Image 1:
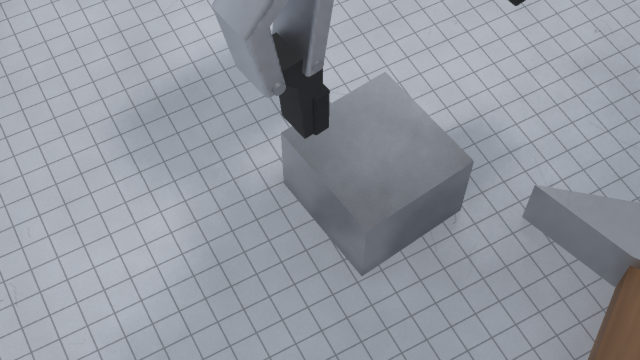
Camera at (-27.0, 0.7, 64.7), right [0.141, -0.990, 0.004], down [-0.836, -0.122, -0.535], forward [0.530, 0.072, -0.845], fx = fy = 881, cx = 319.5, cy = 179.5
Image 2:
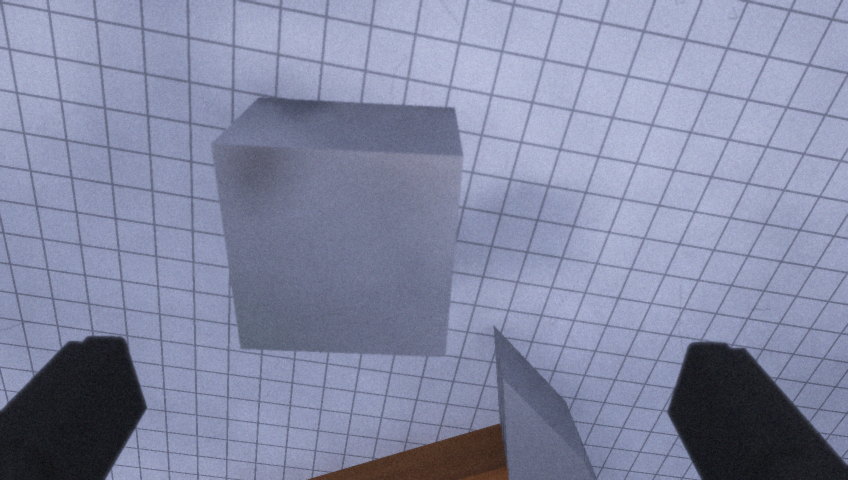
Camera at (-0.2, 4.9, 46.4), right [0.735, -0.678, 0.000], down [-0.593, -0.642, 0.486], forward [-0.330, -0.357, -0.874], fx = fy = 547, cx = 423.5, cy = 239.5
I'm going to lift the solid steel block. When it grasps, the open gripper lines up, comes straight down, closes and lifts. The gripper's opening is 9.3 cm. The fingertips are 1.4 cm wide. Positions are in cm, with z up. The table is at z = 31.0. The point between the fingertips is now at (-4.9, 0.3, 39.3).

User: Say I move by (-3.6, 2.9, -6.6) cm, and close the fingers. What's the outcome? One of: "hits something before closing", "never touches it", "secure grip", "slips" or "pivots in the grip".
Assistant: hits something before closing

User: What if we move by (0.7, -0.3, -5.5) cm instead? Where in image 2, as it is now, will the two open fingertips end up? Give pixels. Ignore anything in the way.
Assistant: (261, 214) and (620, 218)

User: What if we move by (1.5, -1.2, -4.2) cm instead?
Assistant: (300, 244) and (688, 248)

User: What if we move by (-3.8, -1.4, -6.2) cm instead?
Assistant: (201, 321) and (507, 324)

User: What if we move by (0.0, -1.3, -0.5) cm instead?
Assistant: (208, 392) and (702, 397)

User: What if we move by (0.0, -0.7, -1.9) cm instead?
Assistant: (208, 326) and (655, 330)
